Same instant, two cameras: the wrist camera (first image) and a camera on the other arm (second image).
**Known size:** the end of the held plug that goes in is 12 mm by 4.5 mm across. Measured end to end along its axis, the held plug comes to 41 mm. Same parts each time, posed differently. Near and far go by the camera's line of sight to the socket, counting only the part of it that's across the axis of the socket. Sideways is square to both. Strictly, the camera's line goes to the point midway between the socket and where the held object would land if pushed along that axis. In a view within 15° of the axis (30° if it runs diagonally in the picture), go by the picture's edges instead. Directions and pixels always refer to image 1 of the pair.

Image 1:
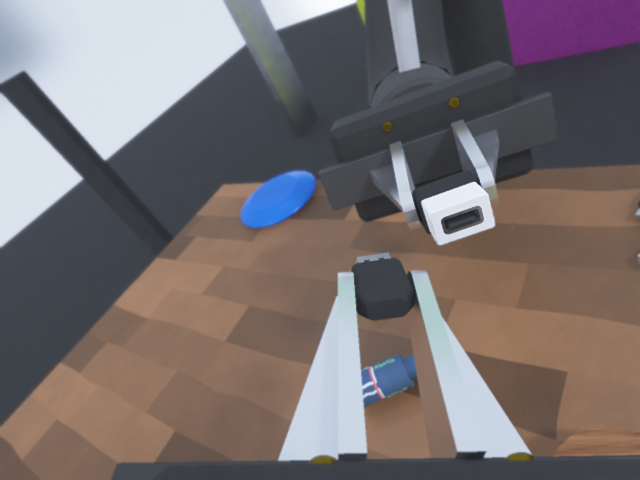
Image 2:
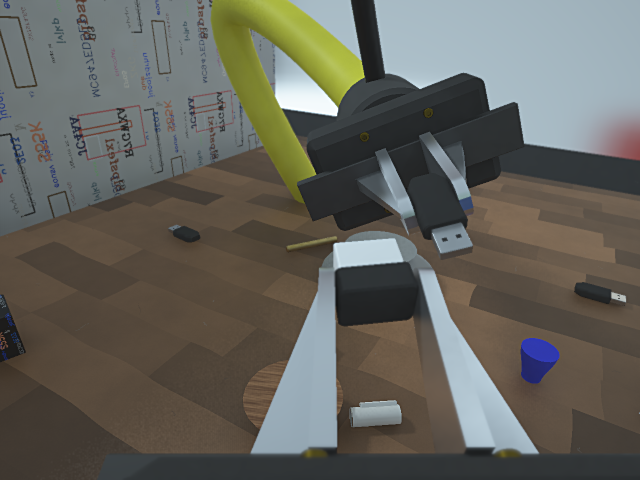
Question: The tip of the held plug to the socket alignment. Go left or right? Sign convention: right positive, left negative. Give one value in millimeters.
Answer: 35.0
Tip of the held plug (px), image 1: [373, 260]
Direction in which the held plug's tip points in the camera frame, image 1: [0.01, -0.30, 0.95]
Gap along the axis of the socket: 0.5 mm

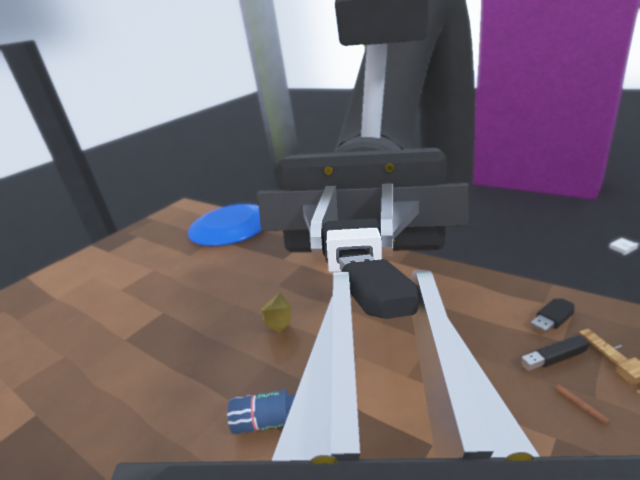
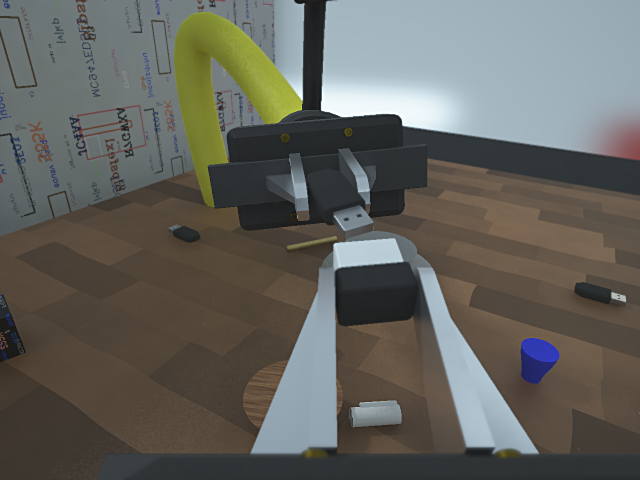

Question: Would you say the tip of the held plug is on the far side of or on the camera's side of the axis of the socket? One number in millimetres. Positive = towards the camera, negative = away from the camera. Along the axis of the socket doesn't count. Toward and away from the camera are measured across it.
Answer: 1.5

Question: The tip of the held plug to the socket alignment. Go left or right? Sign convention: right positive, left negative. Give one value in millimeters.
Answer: 0.3
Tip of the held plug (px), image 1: [354, 261]
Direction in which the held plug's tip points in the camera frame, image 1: [-0.26, -0.28, 0.93]
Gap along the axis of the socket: 11.8 mm

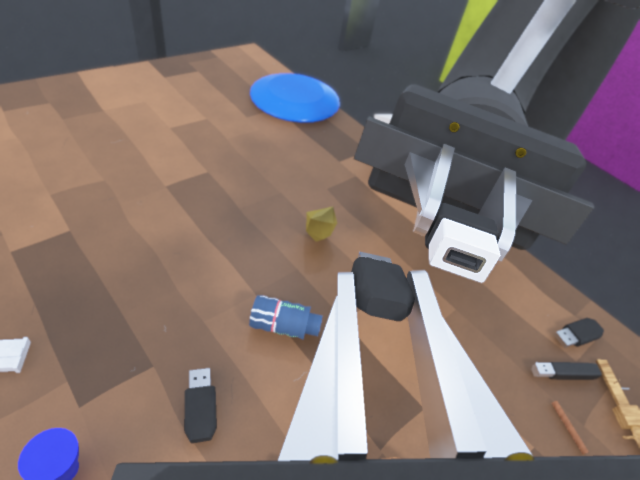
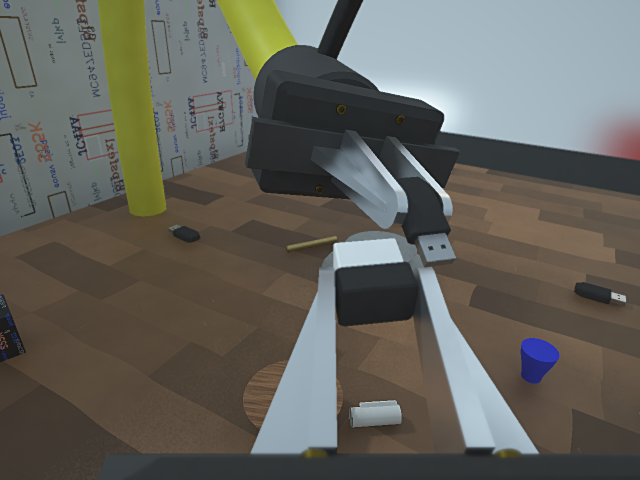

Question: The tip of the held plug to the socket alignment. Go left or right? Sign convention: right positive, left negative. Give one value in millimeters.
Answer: 32.7
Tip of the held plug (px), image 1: [373, 260]
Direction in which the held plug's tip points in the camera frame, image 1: [0.01, -0.30, 0.95]
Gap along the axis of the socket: 3.6 mm

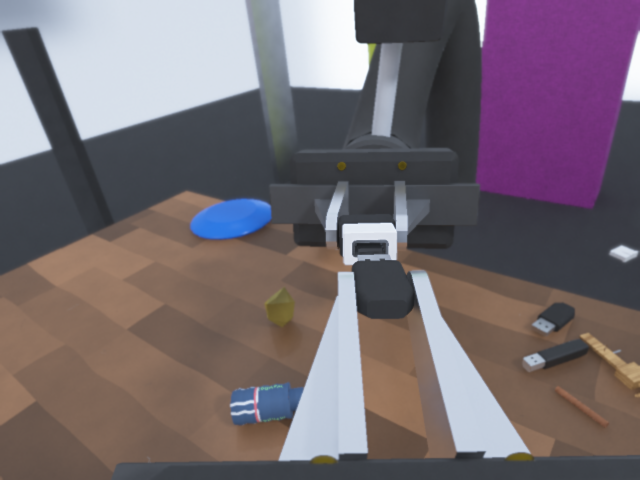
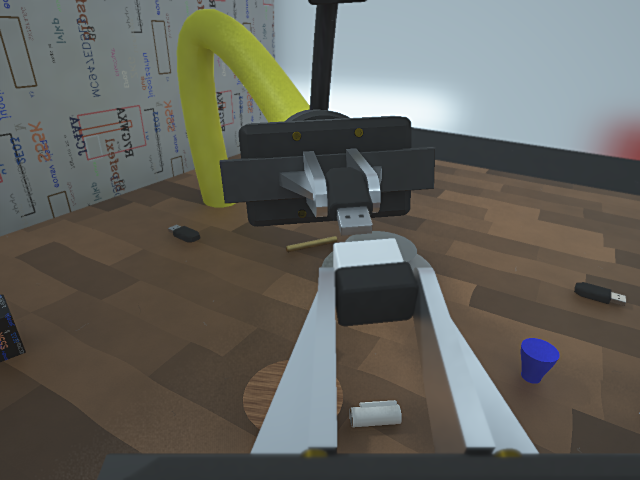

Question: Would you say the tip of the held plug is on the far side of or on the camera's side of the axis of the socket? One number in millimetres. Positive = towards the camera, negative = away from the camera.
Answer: 0.0

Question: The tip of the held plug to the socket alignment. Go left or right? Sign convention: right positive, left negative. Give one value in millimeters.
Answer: 0.0
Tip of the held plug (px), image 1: [373, 260]
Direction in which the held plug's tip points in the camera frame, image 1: [0.01, -0.30, 0.95]
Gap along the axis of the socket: 13.9 mm

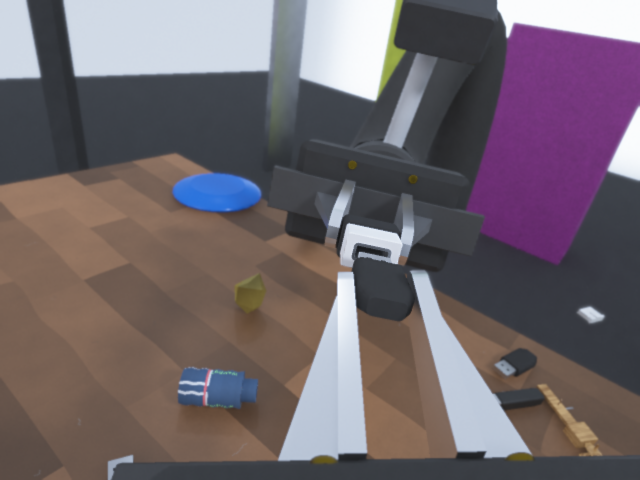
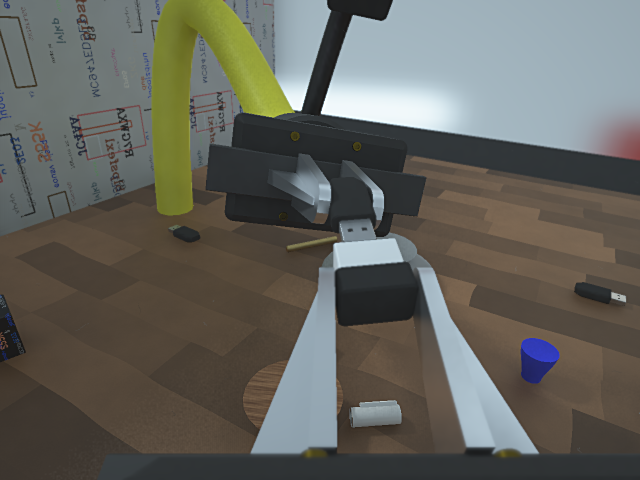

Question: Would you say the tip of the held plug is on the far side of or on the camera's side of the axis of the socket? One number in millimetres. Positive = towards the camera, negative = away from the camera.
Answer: -0.2

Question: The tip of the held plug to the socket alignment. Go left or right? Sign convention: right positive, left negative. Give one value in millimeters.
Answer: -0.2
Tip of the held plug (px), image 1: [373, 260]
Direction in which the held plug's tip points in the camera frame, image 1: [0.01, -0.30, 0.95]
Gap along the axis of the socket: 6.0 mm
